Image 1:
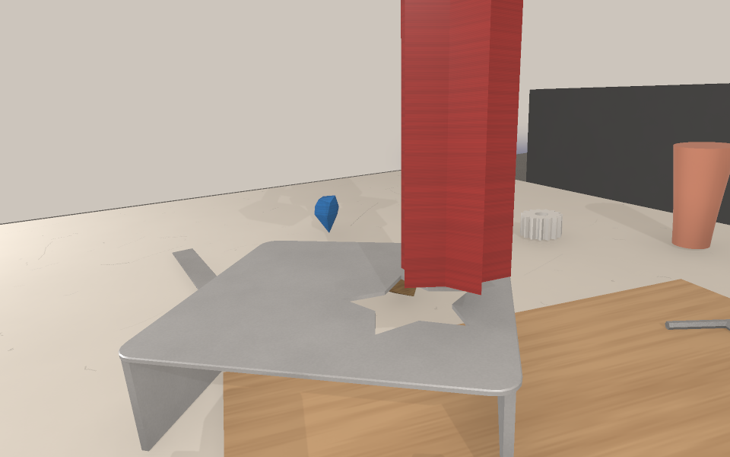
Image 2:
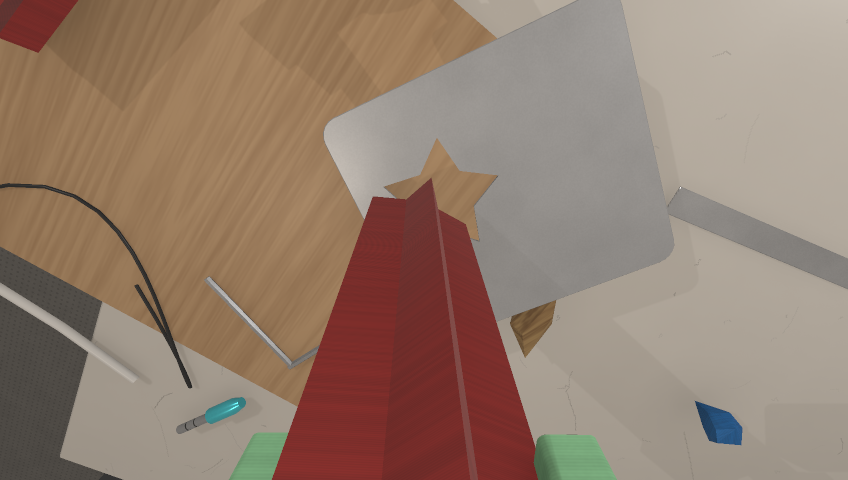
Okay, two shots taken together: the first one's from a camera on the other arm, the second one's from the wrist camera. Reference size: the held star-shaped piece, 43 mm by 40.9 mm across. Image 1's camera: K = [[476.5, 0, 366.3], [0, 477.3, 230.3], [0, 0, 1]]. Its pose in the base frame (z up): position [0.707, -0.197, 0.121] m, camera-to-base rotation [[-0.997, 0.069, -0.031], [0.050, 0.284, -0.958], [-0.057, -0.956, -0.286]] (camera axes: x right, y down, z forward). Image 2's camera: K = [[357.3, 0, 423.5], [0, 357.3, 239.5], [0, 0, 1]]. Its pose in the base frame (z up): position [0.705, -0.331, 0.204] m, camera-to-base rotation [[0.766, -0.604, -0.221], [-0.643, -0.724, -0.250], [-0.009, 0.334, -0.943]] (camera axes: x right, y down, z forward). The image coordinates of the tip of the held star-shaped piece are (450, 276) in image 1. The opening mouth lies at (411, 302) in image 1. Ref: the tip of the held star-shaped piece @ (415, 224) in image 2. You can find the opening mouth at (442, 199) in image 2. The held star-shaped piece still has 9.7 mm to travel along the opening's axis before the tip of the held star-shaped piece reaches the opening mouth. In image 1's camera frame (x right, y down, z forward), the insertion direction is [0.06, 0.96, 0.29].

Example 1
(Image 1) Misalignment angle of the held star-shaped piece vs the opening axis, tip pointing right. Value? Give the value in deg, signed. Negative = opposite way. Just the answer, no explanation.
-2

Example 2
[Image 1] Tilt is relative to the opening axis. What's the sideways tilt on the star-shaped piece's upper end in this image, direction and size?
Right, 2°

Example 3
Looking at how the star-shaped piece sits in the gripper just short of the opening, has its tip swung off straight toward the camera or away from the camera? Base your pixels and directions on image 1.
Its tip has swung 6° toward the camera.

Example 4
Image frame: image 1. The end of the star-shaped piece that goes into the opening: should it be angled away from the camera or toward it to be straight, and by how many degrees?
Away from the camera, 6°

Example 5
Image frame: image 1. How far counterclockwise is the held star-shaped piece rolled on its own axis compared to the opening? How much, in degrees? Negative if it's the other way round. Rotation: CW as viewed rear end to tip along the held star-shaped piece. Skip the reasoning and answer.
-24

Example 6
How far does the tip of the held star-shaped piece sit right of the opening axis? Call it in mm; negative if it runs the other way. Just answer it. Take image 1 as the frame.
15

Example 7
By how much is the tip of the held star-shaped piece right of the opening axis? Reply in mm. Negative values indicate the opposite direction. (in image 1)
15
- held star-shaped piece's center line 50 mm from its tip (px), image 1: (453, 143)
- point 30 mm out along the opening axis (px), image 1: (409, 227)
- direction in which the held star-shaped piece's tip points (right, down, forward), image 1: [0.01, 0.98, 0.19]
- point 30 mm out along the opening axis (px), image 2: (445, 217)
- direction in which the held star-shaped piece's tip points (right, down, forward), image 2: [-0.02, -0.43, 0.90]
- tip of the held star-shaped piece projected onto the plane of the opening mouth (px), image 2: (416, 218)
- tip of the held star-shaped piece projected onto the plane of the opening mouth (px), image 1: (451, 300)
